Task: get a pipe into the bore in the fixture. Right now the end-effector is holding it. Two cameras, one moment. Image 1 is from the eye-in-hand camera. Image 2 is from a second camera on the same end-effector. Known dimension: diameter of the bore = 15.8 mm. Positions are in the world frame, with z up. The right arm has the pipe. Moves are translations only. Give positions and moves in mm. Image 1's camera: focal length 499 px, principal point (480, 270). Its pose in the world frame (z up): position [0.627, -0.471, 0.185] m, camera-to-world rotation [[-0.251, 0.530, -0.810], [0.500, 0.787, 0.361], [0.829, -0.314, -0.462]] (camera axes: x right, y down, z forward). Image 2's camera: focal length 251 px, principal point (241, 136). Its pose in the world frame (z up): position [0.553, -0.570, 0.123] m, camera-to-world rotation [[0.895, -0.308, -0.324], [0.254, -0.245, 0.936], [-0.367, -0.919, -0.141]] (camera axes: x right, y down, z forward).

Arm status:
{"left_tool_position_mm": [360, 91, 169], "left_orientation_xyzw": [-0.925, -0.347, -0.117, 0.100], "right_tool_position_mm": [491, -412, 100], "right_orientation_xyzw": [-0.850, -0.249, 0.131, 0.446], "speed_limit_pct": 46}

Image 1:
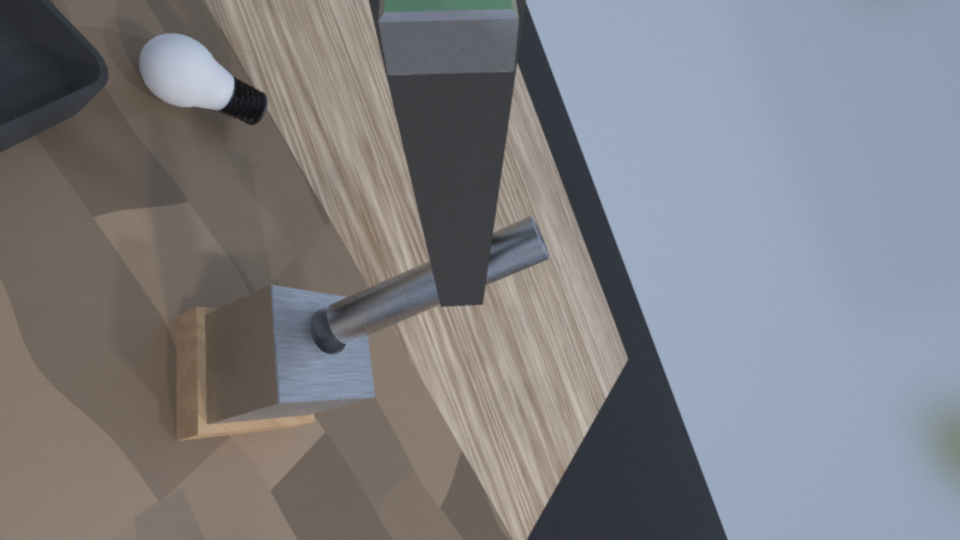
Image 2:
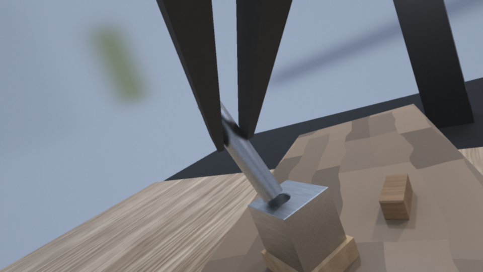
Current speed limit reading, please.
46%

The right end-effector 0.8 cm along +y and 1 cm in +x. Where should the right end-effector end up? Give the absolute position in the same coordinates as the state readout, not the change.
[501, -404, 100]
